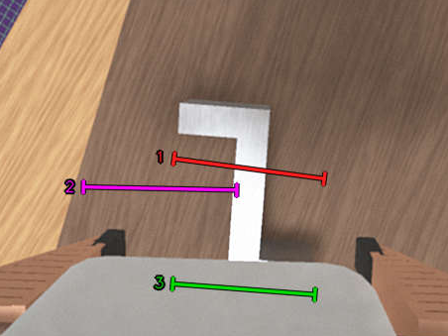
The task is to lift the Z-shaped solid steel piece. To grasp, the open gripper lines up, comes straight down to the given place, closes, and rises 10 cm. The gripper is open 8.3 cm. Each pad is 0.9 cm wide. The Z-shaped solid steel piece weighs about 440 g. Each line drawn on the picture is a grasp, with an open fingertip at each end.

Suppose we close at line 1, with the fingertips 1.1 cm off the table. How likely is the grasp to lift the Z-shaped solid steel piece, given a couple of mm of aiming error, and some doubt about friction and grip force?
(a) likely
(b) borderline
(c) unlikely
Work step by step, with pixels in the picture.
Open fingertips: (174, 158) and (324, 178)
Way in: clear.
The fingers overlap it by 1.4 cm from their tips.
Width at the pads: 1.5 cm
Once gripped, the pads press on it head-on.
Weight: about 440 g
Center of mass: (249, 192), 1.2 cm horizontally from the middle of where it's gripped
The pads can hold that.
Answer: a
